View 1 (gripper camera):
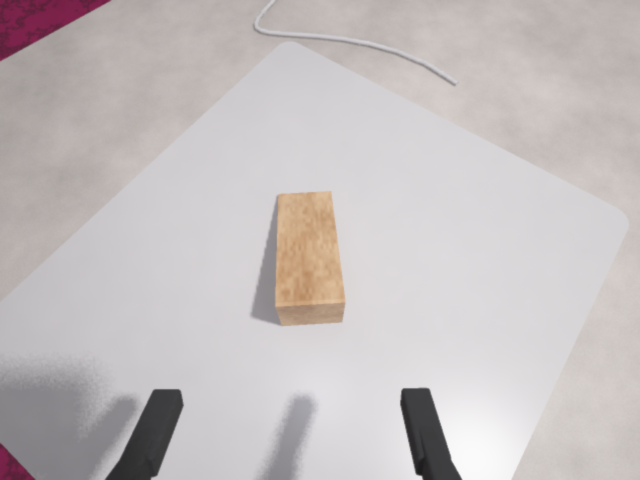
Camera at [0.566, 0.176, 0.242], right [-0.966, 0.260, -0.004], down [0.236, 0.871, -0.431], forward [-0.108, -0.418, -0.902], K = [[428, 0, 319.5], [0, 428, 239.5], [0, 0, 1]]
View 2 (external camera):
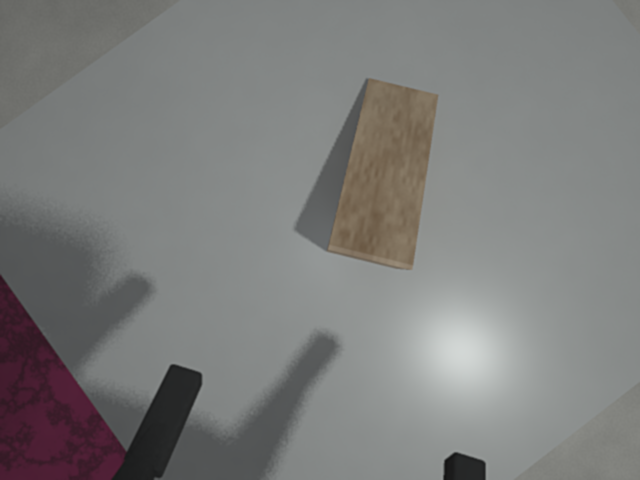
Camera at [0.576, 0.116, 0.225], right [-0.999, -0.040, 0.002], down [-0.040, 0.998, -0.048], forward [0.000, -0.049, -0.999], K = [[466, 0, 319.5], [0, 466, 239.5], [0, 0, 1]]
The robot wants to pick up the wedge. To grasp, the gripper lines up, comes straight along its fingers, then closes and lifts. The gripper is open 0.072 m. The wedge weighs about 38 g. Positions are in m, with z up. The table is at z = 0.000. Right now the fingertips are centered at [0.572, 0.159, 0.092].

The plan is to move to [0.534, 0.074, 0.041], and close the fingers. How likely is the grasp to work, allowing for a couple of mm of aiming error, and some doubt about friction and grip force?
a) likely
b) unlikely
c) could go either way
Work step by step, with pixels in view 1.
Open fingertips: [262, 222] and [398, 221]
Their height above the table: 0.041 m
Way in: clear.
Between the pads: nothing. They close 0.017 m to the side of it.
Answer: b

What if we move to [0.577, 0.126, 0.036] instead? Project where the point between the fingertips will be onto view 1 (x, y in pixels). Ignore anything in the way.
[272, 340]

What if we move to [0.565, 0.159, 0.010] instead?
[316, 409]

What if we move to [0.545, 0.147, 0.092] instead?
[358, 340]

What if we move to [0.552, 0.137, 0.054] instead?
[331, 341]

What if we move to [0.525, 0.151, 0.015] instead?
[387, 369]

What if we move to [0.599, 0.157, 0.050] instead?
[234, 420]

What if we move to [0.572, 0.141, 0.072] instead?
[284, 354]
